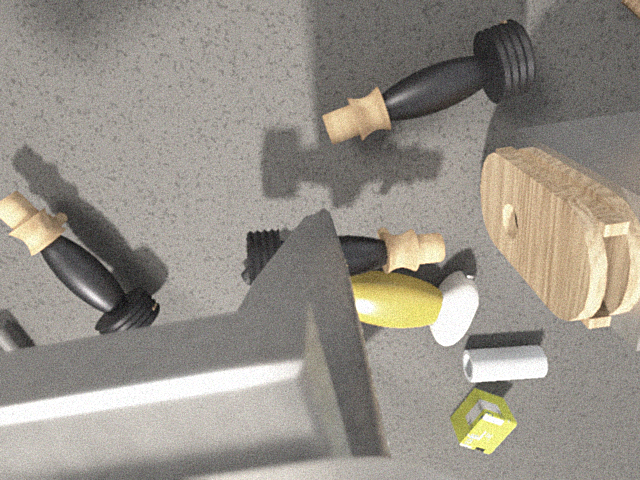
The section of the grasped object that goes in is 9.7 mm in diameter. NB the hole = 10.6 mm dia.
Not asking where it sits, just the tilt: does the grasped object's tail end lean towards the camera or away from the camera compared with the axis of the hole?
Towards

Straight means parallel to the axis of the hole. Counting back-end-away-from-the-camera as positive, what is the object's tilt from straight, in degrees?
-7 degrees

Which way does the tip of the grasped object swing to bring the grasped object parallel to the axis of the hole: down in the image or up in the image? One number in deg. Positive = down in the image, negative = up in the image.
-3

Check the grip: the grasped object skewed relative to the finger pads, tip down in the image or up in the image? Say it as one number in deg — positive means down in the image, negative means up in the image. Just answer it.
10

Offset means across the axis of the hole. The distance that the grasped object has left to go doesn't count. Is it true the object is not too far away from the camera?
No

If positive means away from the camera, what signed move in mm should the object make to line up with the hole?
-2.8 mm

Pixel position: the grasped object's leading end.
(439, 247)

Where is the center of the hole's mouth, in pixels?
(510, 221)

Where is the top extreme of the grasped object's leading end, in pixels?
(438, 233)

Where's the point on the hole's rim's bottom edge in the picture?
(512, 237)

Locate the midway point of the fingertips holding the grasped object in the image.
(327, 253)

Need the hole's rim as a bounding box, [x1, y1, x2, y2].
[503, 205, 517, 237]

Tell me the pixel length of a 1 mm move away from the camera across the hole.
1.2

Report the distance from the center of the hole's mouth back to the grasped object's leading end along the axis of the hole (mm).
23.1 mm

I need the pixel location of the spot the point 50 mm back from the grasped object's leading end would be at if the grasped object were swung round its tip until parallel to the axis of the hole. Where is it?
(290, 268)

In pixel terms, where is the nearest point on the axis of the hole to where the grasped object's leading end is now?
(439, 232)

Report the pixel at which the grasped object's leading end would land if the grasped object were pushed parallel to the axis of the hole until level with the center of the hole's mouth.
(509, 236)
